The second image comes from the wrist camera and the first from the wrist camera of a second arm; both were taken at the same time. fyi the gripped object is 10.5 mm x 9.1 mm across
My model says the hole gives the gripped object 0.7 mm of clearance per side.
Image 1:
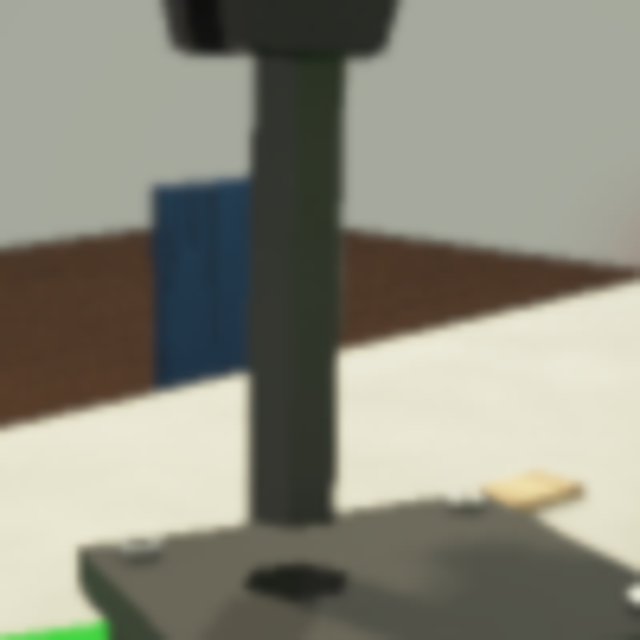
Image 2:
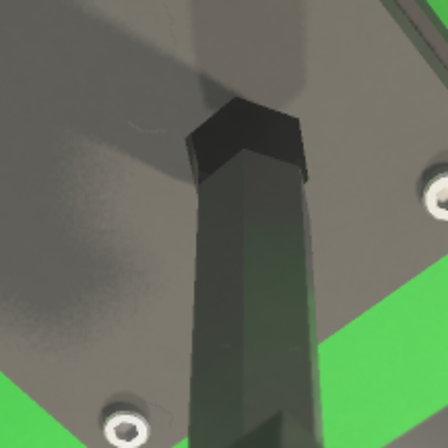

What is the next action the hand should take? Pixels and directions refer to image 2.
Swing the gripped object's back end 2.1° closer to the camera, pivoting on its tip. Move the gripped object 0.6 mm left and 0.6 mm closer to the camera. Then guide it straight in.
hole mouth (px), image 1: (296, 581)
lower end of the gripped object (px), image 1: (292, 515)
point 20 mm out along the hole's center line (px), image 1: (296, 397)
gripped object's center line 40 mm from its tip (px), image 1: (299, 131)
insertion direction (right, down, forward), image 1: [-0.02, 0.98, 0.18]
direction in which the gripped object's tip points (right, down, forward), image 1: [-0.03, 0.99, 0.15]
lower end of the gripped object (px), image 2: (254, 202)
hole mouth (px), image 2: (247, 159)
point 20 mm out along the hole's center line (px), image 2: (248, 271)
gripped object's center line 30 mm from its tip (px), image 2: (257, 409)
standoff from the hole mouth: 7.1 mm
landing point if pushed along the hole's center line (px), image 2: (254, 165)
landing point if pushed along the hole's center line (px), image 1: (292, 578)
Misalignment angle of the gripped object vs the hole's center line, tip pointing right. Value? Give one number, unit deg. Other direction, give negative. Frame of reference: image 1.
-0.8
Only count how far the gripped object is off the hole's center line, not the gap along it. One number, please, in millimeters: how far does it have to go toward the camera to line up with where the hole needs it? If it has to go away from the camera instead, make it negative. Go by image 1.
+0.8 mm
